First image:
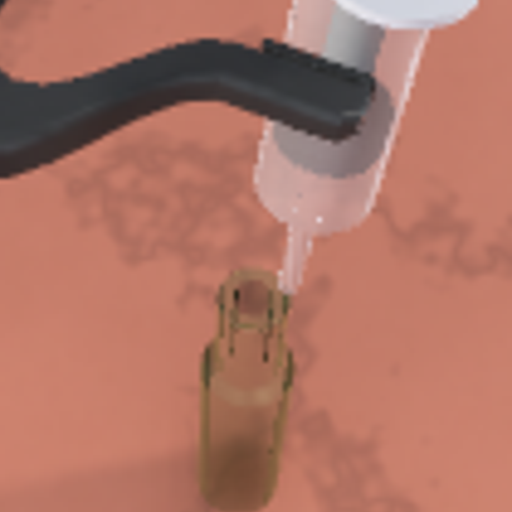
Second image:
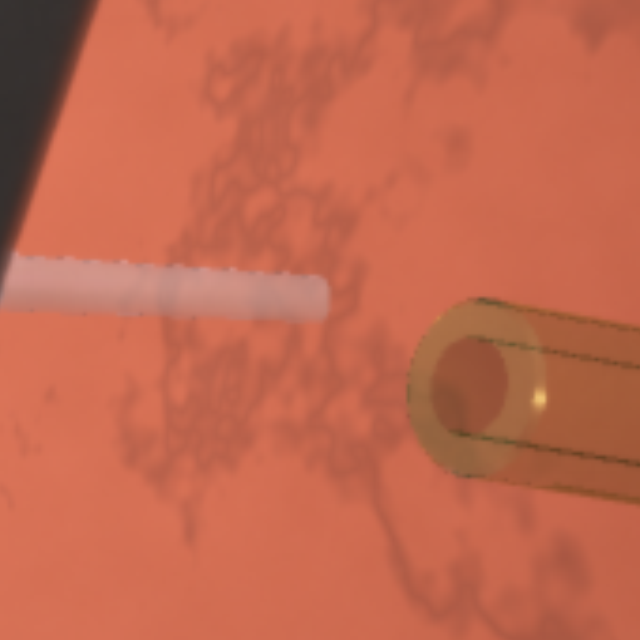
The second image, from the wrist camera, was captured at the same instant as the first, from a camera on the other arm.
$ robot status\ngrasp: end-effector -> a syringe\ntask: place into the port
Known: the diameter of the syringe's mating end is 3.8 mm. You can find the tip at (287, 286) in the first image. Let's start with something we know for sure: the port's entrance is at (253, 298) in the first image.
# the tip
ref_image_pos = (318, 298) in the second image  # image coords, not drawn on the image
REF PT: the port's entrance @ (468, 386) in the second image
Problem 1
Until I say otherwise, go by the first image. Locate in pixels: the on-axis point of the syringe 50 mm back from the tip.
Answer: (349, 57)
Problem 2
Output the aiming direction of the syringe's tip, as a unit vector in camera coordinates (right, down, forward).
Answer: [-0.12, 0.48, 0.87]
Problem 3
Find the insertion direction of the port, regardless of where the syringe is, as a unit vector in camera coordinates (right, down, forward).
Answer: [-0.01, 0.33, 0.94]
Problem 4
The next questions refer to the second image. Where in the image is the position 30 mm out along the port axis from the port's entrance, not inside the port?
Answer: (39, 311)
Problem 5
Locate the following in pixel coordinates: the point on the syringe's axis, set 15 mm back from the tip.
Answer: (90, 287)
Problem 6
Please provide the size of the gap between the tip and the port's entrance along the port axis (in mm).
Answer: 8.8 mm
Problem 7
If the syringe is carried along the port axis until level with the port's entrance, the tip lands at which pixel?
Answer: (436, 320)
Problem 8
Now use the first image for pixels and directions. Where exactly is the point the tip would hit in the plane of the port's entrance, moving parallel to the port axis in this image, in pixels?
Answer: (284, 311)
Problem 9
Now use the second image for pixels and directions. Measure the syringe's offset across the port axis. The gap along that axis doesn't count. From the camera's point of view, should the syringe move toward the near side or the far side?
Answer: Toward the near side.
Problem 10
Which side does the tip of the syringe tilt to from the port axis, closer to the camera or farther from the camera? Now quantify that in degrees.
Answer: Closer, 9°
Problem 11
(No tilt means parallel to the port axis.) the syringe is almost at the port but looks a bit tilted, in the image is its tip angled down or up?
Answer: its tip is angled up.
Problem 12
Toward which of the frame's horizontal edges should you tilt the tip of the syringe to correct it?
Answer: Toward the bottom edge
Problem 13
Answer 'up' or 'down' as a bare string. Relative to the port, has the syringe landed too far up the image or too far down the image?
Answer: up
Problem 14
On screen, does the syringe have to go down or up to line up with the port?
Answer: Down
